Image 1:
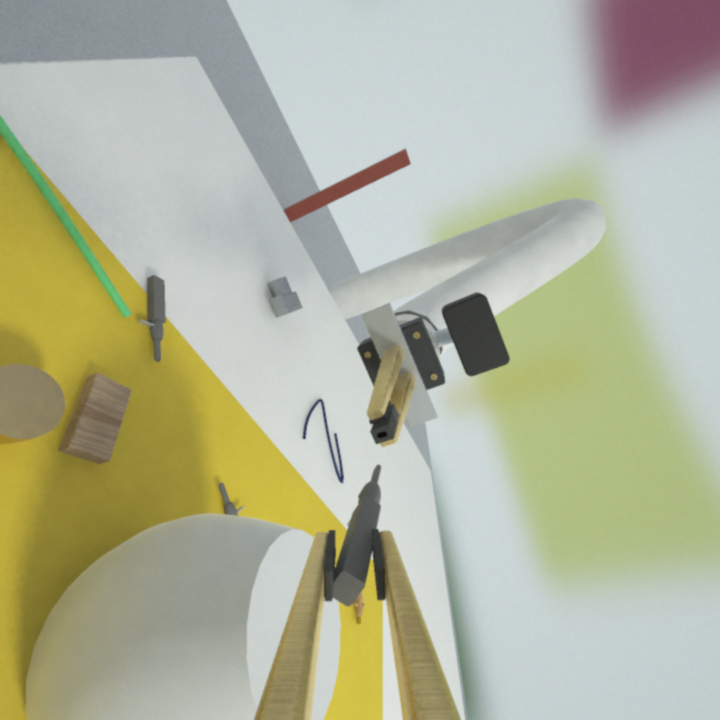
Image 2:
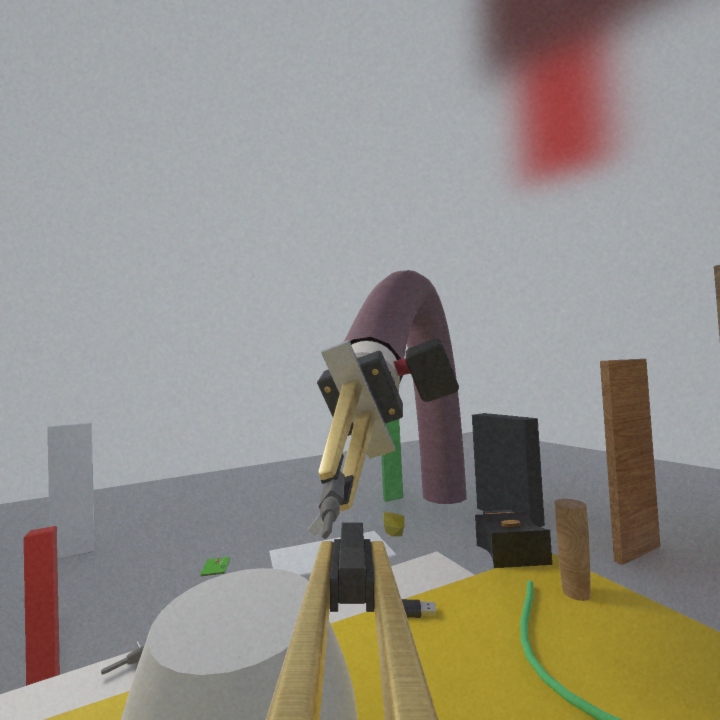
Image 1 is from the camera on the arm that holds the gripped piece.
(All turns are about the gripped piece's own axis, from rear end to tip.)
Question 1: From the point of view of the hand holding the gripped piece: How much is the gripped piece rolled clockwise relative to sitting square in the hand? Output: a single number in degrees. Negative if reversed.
29.6
